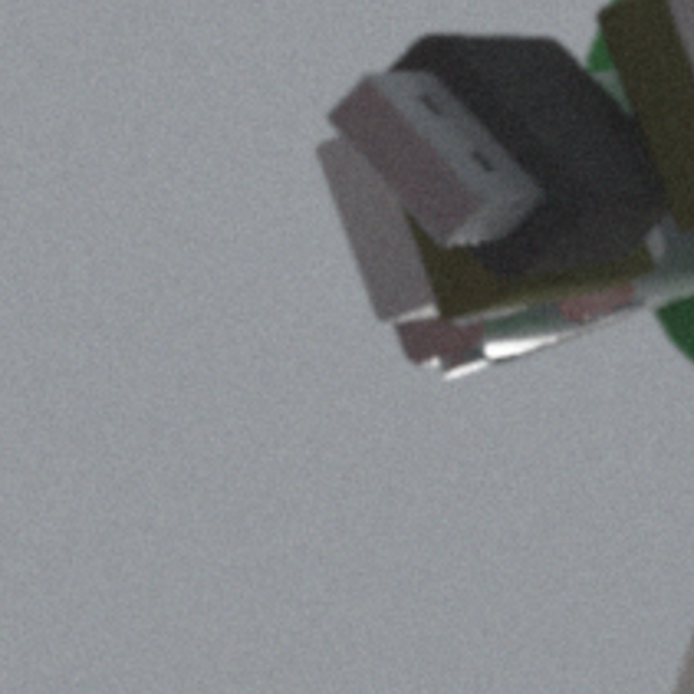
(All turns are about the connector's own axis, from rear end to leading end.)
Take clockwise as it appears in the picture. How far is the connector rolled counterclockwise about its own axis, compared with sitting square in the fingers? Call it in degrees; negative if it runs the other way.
23
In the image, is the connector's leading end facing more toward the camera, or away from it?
toward
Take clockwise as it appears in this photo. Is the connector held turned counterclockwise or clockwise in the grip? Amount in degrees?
counterclockwise, 23°
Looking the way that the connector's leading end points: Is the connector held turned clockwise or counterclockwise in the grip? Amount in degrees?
clockwise, 23°
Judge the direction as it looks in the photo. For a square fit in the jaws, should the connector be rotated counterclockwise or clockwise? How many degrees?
clockwise, 23°
